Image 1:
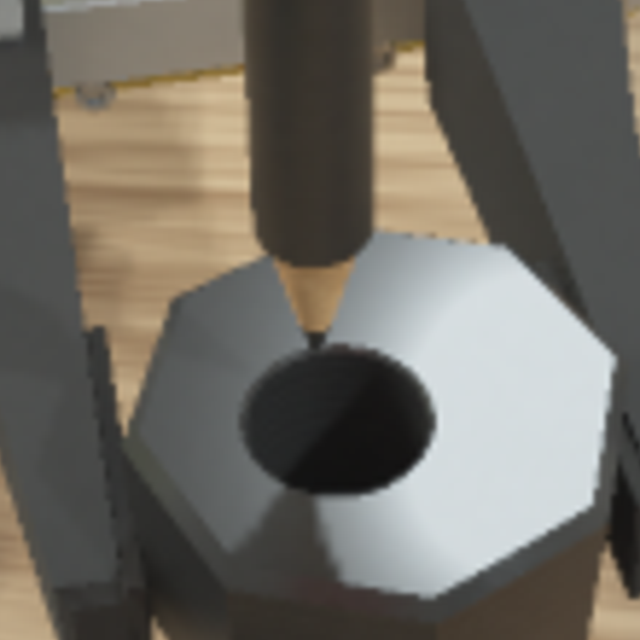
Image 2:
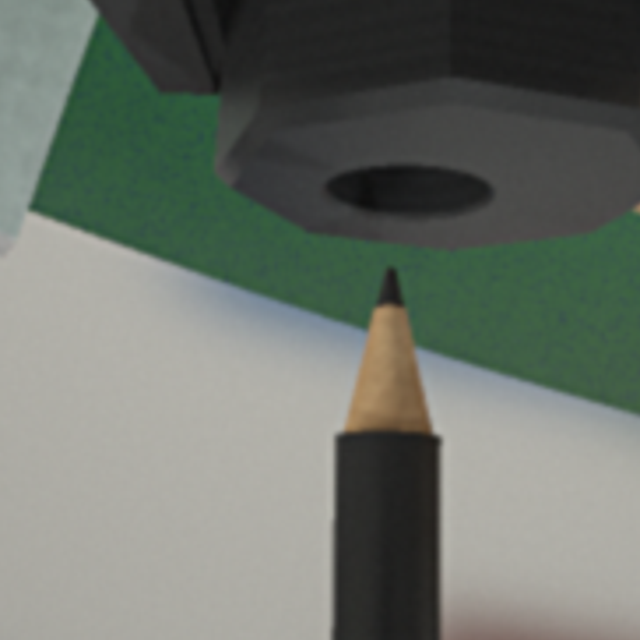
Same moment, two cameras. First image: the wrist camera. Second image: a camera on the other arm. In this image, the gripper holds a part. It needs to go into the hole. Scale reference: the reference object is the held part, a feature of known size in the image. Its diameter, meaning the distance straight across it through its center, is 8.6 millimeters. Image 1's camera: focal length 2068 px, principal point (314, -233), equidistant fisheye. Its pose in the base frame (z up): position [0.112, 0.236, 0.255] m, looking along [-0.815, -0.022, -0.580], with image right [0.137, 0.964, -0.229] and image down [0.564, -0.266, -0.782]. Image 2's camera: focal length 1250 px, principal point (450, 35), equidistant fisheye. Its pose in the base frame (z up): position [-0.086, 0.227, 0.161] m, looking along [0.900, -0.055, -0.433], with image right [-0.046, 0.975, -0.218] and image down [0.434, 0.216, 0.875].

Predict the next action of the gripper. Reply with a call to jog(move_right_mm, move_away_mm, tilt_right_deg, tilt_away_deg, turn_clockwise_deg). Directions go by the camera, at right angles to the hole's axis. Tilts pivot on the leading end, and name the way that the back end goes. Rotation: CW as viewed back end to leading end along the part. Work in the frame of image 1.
jog(1.5, -1.4, 0, 0, 0)
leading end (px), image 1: (316, 348)
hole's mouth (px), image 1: (337, 419)
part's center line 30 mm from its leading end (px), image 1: (310, 56)
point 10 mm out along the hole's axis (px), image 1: (336, 337)
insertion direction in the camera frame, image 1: [0.01, 0.82, 0.57]
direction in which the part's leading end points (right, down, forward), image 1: [0.01, 0.82, 0.57]
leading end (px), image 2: (390, 268)
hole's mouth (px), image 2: (407, 194)
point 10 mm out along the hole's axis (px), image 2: (406, 308)
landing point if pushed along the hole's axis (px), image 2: (392, 188)
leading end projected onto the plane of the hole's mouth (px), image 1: (317, 405)
